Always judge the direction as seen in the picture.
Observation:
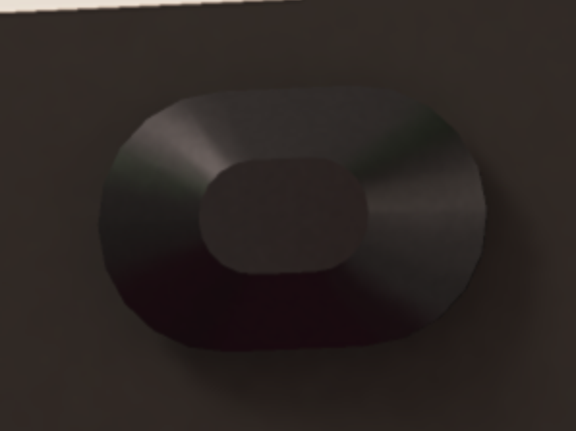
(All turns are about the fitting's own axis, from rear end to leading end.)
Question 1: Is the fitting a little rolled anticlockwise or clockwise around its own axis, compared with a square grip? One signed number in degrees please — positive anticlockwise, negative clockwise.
21.1
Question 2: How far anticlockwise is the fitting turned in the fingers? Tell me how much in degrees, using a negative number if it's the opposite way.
21.1
